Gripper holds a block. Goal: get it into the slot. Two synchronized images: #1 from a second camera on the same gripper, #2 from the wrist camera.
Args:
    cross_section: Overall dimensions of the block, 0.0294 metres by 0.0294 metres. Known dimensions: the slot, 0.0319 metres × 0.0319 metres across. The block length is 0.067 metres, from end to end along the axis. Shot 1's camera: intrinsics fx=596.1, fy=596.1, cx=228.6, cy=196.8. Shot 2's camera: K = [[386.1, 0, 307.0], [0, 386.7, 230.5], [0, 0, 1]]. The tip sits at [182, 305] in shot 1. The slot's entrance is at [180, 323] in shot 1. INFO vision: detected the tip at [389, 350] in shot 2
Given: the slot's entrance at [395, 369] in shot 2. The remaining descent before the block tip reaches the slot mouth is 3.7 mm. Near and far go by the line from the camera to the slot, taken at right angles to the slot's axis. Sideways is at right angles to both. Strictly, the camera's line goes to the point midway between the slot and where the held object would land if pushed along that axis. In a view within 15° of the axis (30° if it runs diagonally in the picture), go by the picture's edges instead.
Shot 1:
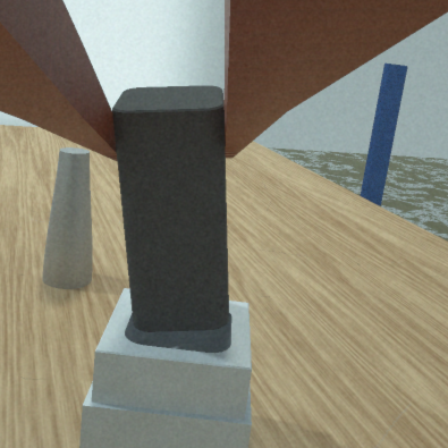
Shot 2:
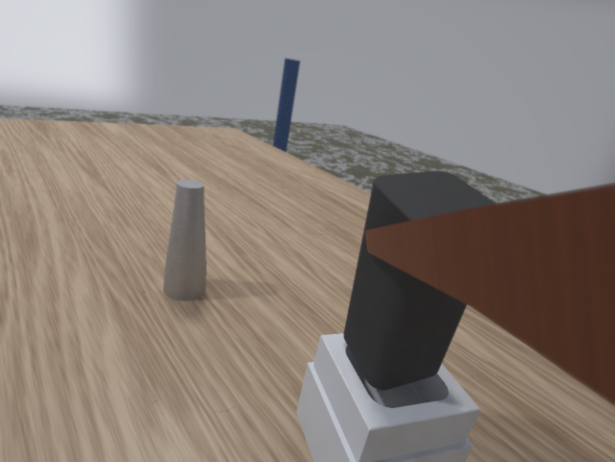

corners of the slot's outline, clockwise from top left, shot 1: [138, 296], [231, 307], [231, 355], [120, 342]
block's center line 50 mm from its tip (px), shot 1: [173, 156]
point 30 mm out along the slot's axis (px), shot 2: [418, 302]
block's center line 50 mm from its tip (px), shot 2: [421, 244]
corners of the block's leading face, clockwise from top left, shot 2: [340, 330], [401, 316], [442, 372], [373, 393]
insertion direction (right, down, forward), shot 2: [-0.17, 0.90, 0.40]
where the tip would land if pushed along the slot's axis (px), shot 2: [386, 358]
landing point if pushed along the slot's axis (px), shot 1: [181, 315]
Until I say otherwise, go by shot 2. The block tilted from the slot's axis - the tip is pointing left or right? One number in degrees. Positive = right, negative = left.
+0.7
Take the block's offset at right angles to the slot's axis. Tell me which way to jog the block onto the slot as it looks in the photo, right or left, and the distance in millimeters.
Right, 4.0 millimeters
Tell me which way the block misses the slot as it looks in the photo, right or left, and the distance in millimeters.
Left, 4.0 millimeters
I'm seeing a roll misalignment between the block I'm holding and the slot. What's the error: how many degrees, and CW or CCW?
2.7° CCW
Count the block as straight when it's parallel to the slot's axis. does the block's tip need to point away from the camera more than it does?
no
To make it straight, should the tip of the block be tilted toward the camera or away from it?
The tip should be tilted 11.3° toward the camera.
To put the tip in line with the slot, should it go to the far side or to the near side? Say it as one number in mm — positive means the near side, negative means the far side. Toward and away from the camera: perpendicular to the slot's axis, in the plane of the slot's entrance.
+4.0
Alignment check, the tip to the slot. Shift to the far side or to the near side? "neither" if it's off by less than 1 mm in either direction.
near side
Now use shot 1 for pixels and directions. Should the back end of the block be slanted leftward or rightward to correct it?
It should be slanted rightward.
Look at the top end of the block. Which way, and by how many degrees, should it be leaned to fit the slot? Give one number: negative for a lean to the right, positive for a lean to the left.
-8.3°
